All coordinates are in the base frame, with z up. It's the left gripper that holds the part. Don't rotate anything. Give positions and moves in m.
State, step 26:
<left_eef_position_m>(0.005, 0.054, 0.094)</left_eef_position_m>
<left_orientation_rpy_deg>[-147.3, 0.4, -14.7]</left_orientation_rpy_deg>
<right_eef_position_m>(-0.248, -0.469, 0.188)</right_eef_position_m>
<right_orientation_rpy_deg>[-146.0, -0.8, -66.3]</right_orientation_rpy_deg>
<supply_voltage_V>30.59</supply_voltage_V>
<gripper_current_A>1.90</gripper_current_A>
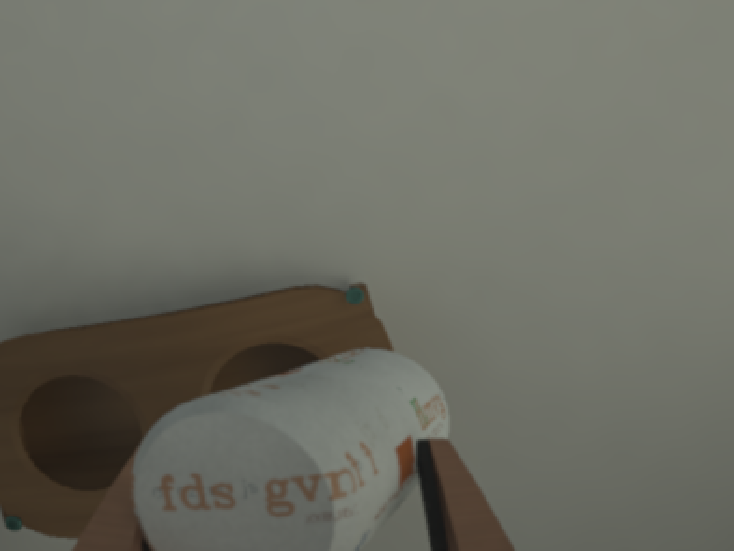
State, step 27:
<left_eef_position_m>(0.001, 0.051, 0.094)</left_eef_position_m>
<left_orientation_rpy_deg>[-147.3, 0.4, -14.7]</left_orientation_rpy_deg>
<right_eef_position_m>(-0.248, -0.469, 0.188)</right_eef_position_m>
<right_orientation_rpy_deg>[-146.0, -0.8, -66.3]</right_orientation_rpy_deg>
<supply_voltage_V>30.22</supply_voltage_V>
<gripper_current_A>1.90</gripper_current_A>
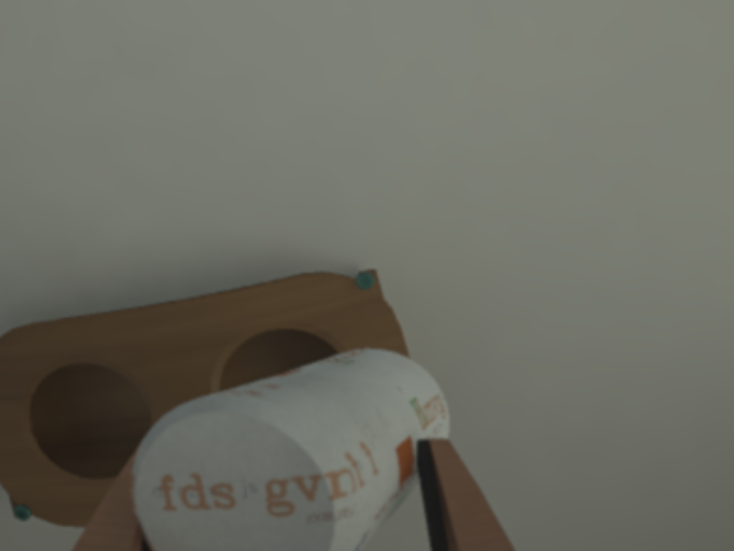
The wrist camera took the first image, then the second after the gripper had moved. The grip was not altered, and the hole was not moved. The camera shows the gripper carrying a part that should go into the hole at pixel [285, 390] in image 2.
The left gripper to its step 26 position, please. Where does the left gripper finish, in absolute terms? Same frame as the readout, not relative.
(0.005, 0.054, 0.094)

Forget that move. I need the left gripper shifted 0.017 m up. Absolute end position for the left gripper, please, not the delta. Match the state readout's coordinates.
(0.001, 0.051, 0.111)
